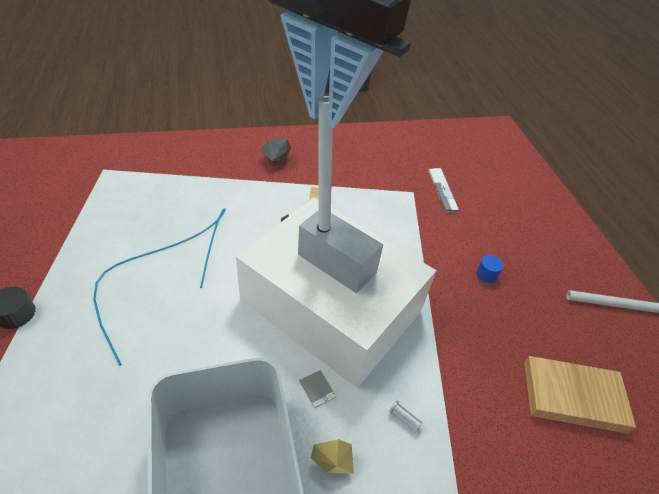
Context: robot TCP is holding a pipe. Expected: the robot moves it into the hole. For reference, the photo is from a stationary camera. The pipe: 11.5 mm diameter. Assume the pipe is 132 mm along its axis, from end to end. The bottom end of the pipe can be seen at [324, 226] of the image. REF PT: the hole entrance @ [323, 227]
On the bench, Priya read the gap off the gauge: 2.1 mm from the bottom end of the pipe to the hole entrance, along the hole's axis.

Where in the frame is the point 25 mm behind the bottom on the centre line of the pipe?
[324, 206]
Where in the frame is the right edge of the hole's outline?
[330, 227]
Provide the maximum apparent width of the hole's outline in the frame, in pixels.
13
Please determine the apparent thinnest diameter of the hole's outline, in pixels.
9
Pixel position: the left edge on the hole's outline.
[317, 226]
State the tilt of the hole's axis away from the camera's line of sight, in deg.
45
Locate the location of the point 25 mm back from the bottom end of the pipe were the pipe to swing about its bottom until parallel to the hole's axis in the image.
[326, 207]
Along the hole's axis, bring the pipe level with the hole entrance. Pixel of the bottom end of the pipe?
[324, 228]
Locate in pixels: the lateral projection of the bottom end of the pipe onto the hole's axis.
[323, 225]
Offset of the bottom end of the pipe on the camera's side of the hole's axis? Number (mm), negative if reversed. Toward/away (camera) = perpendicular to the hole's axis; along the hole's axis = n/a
1.5
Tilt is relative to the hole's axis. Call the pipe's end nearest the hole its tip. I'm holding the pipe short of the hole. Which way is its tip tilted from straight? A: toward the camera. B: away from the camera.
A
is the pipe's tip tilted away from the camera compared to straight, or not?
no
